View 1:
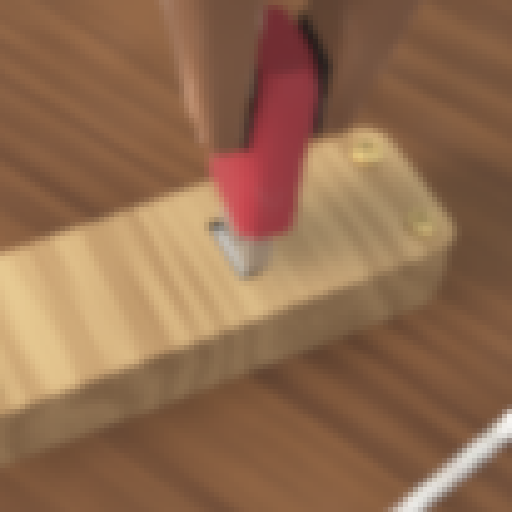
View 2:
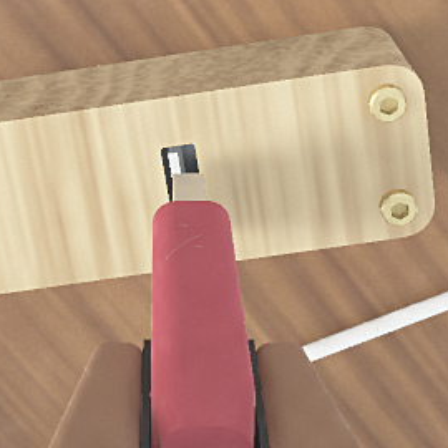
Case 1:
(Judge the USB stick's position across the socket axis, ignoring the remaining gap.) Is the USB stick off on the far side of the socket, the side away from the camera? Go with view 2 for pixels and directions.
Yes
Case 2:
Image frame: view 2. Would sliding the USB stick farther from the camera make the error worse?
Yes
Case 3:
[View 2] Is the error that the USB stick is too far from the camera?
Yes
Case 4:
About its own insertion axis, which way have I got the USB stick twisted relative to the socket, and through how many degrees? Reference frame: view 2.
Clockwise, through 9 degrees.
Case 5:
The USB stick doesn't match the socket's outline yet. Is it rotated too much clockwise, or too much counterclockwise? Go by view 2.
It's rotated too much clockwise.
